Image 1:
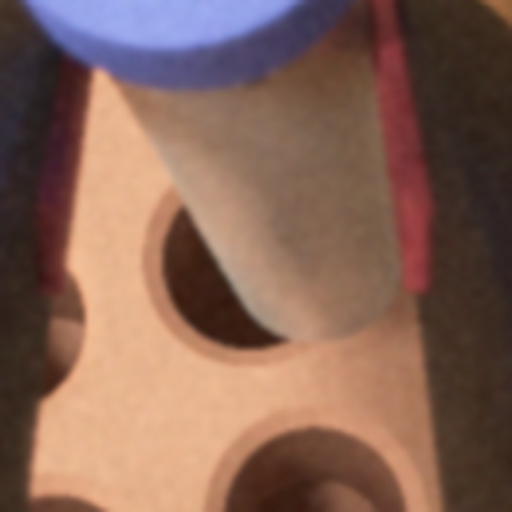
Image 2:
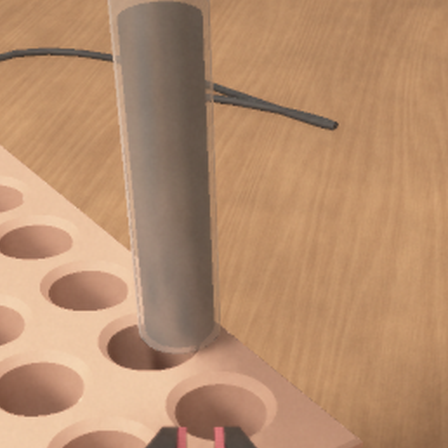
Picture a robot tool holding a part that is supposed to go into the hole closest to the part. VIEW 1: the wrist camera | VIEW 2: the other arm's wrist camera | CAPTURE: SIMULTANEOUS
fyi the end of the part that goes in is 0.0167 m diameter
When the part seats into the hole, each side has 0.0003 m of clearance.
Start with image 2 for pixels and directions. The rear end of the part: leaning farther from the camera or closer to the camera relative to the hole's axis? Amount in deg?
2° closer
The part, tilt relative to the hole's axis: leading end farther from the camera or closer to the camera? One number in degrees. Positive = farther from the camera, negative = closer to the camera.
+2
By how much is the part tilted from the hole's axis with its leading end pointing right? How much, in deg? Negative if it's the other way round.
+3
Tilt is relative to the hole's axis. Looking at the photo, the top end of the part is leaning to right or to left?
left
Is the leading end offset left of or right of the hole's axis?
Right
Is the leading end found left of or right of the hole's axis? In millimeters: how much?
6.2 mm right
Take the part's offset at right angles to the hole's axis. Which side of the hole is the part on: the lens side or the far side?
the far side
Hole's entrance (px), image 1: (249, 256)
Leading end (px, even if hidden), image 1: (317, 256)
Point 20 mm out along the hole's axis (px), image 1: (243, 214)
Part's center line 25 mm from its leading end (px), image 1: (299, 206)
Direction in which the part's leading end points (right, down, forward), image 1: [0.08, 0.35, 0.93]
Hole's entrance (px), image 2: (149, 340)
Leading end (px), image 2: (180, 331)
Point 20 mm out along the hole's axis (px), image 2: (147, 254)
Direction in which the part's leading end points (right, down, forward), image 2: [0.03, 0.78, 0.62]
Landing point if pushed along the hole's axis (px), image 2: (180, 334)
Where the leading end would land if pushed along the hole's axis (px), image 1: (317, 257)
